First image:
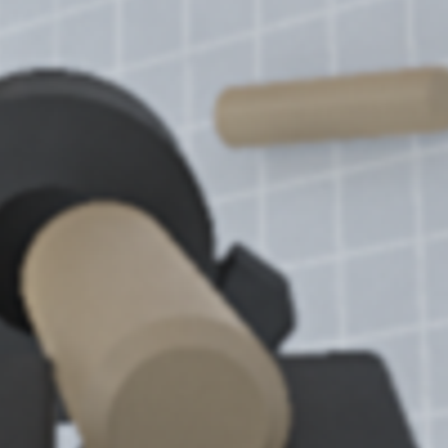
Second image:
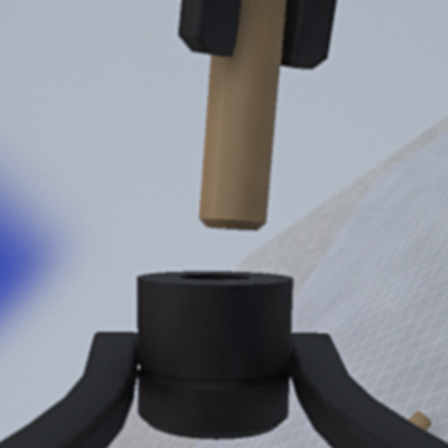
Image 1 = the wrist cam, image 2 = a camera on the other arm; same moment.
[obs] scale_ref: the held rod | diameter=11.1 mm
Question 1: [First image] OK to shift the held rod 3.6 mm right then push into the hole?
No. That move goes the wrong way. Swing the held rod's back end 4.7° left, pivoting on its leading end. Shift the held rod 3.6 mm left. Then guide it straight in.
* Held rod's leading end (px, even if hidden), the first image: [100, 277]
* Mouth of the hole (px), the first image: [49, 262]
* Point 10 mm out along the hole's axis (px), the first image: [49, 287]
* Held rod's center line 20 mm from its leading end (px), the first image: [133, 334]
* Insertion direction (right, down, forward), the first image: [0.01, -0.25, 0.97]
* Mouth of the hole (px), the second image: [214, 277]
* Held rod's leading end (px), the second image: [231, 229]
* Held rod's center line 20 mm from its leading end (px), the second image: [242, 101]
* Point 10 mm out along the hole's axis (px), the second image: [215, 214]
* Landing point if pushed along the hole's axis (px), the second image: [231, 275]
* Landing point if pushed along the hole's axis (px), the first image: [97, 259]
